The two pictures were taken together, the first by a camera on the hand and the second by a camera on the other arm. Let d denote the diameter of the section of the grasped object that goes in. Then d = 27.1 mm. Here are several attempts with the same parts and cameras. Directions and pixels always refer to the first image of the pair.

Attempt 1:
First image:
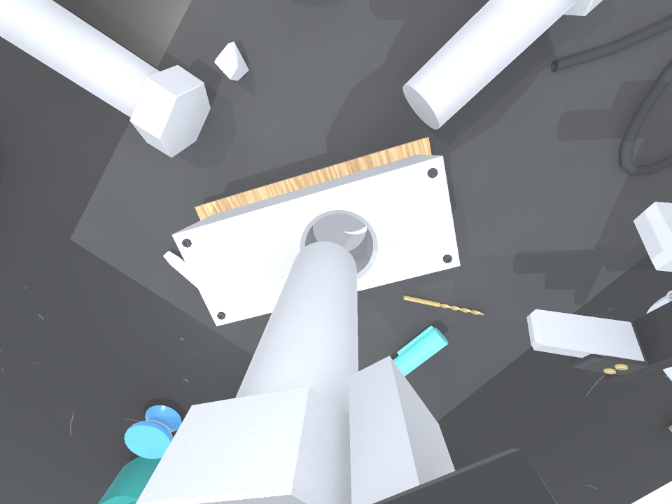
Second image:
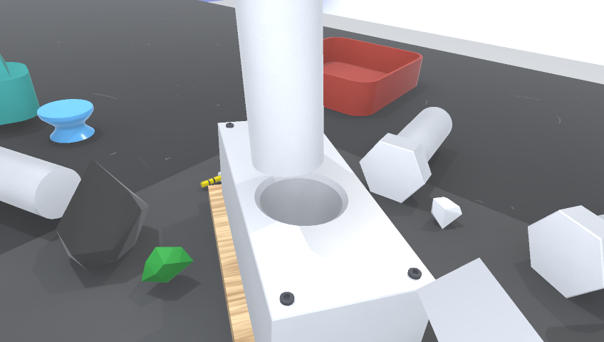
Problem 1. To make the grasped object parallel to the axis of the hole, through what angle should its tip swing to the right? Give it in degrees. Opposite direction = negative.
-2
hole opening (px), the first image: [339, 248]

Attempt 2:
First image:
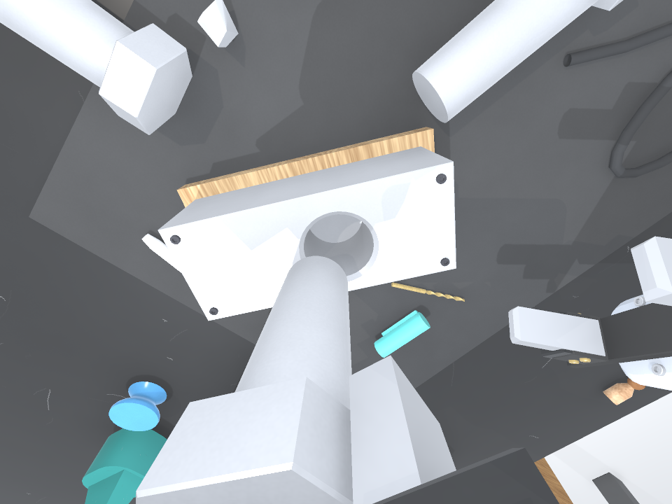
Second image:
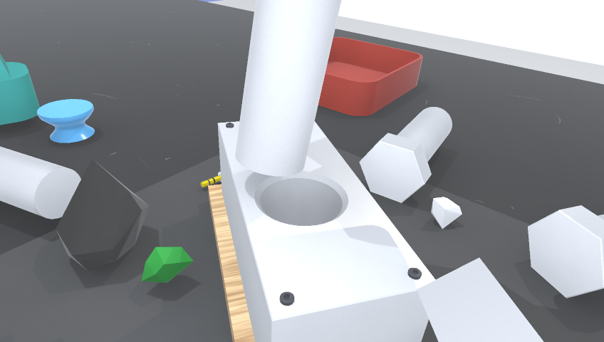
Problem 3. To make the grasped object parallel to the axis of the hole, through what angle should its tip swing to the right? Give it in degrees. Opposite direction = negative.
-4
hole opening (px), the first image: [339, 249]

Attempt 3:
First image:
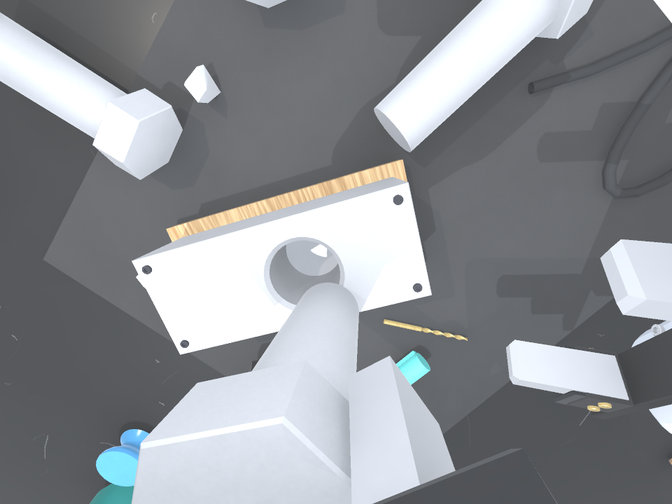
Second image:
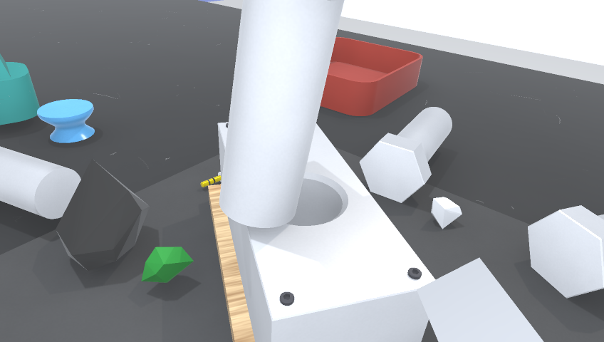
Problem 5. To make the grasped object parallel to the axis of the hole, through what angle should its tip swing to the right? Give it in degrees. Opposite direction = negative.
-5
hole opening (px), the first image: [304, 276]

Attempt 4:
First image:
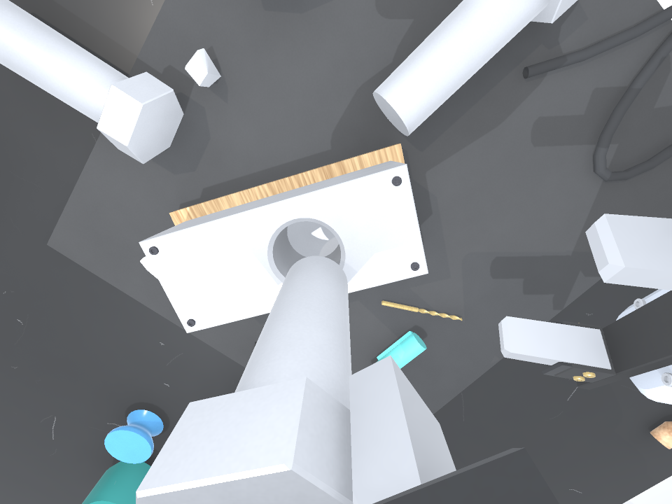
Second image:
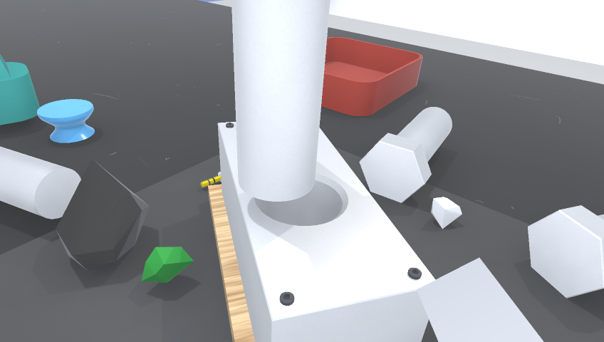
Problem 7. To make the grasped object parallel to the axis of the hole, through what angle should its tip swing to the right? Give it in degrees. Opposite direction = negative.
0
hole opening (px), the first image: [306, 256]

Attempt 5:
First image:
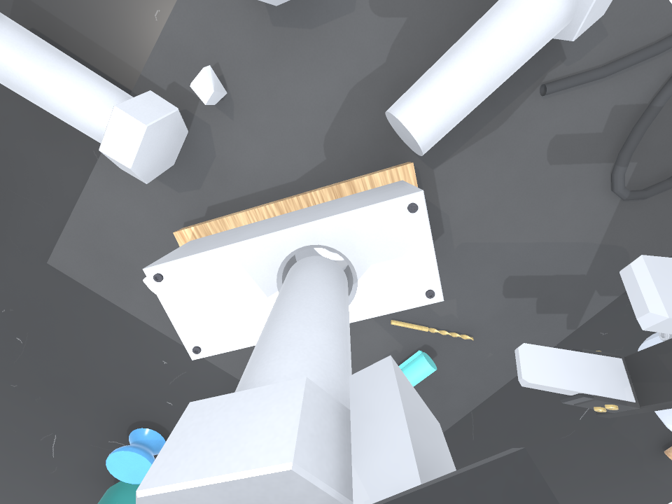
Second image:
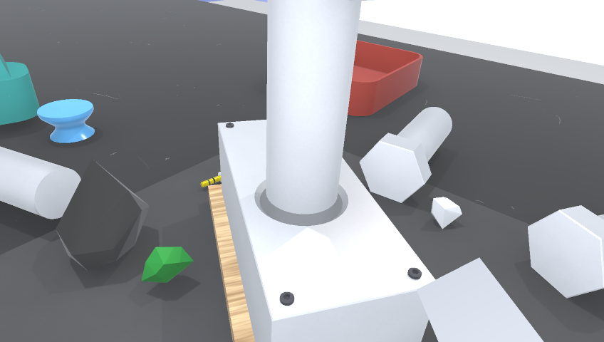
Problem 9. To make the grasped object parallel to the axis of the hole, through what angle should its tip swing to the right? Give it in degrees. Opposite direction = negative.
0
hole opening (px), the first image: [317, 283]

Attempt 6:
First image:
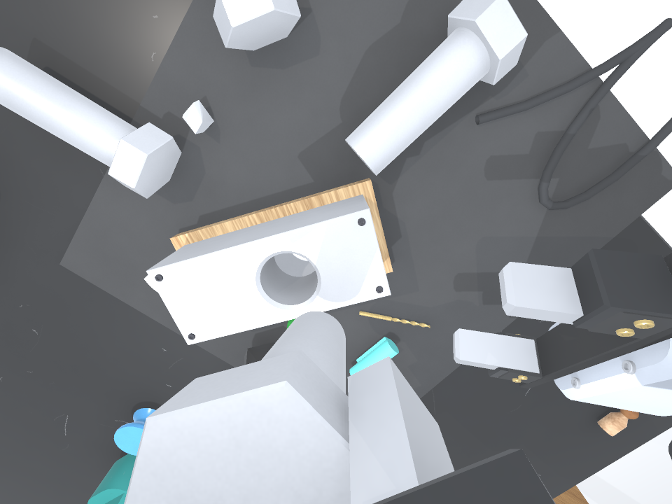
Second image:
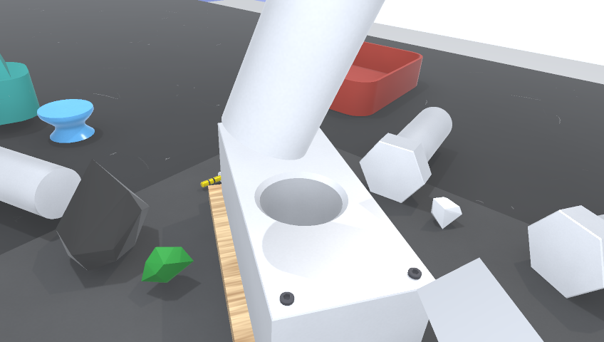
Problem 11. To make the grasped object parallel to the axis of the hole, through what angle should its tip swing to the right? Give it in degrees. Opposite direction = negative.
-7
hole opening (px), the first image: [288, 281]
